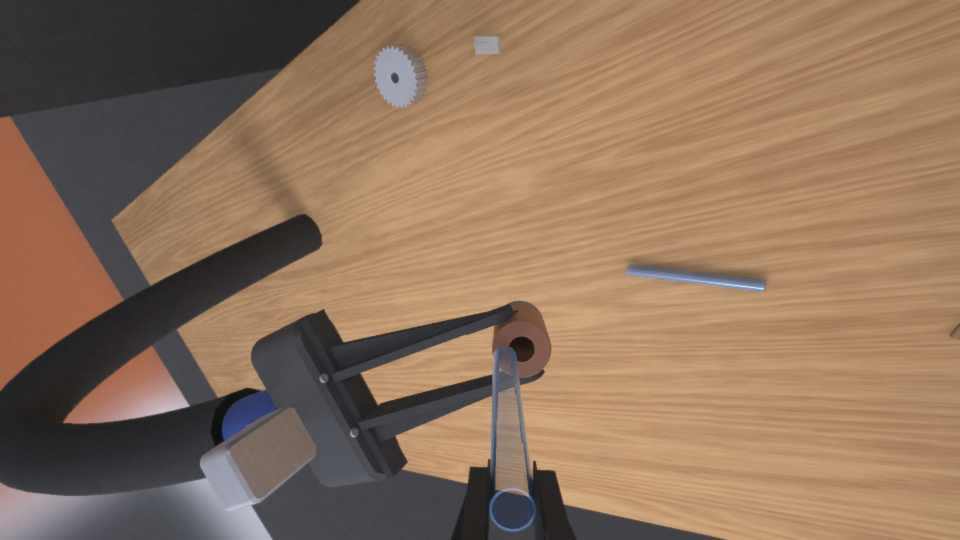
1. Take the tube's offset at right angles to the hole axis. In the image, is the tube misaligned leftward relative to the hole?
Yes
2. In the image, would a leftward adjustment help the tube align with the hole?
No
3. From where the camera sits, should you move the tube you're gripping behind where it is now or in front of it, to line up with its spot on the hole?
In front
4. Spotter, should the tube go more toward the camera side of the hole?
Yes
